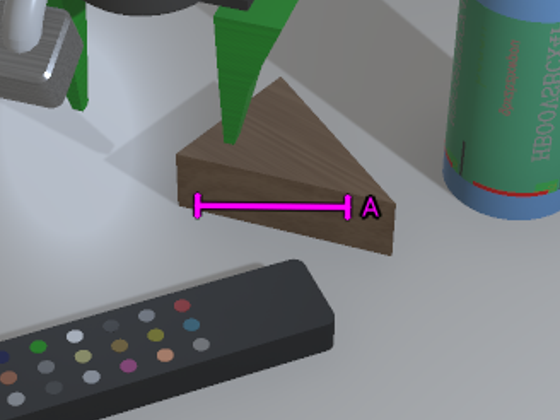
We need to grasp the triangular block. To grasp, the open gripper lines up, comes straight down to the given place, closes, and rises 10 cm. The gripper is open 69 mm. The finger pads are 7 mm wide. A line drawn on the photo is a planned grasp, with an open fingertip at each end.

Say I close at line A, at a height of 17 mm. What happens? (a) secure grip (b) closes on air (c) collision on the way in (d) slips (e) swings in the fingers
c
